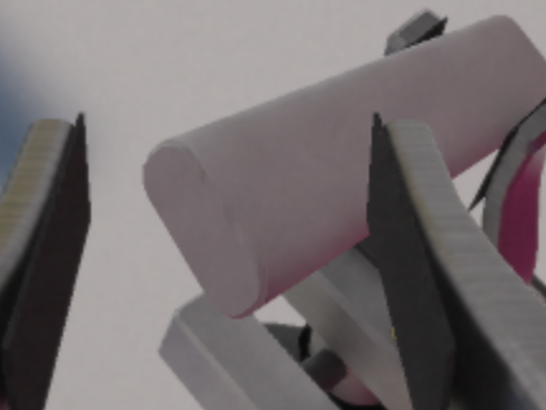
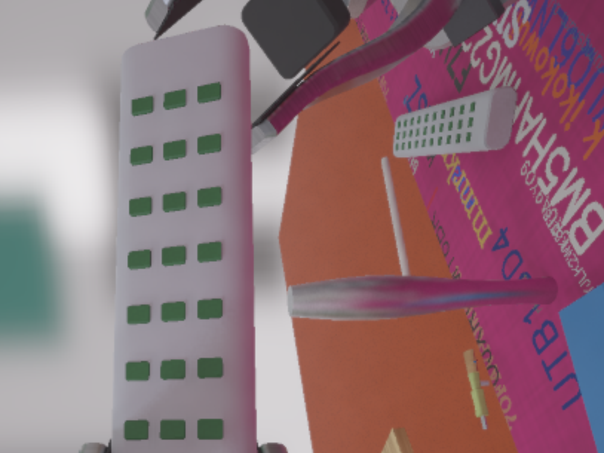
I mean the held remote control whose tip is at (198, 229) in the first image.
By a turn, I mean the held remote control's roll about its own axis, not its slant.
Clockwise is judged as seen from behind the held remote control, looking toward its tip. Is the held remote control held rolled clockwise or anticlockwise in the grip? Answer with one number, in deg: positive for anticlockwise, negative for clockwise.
16.4

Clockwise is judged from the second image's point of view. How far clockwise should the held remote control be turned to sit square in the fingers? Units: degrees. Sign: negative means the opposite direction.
16.4

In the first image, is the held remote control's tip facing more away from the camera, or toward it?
toward

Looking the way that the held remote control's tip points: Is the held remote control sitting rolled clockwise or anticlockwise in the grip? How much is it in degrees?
anticlockwise, 16.4°

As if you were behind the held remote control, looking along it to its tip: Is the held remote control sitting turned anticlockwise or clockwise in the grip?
anticlockwise
